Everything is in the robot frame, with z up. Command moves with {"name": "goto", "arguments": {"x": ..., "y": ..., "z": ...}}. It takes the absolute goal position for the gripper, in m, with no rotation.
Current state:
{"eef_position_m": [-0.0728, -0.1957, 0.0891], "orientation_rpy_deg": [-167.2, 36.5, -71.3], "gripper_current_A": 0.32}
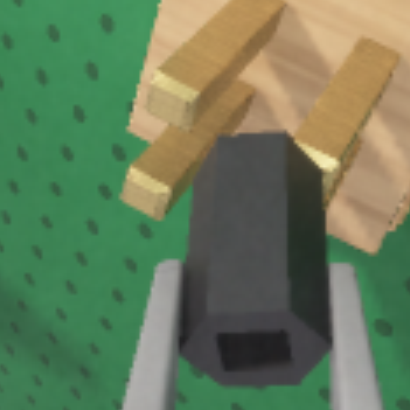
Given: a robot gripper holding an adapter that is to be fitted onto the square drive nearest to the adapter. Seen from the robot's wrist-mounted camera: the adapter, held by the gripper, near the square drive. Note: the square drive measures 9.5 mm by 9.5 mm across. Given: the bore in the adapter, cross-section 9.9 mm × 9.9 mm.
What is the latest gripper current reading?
0.32 A
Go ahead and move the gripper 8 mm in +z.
{"name": "goto", "arguments": {"x": -0.0728, "y": -0.1957, "z": 0.0971}}
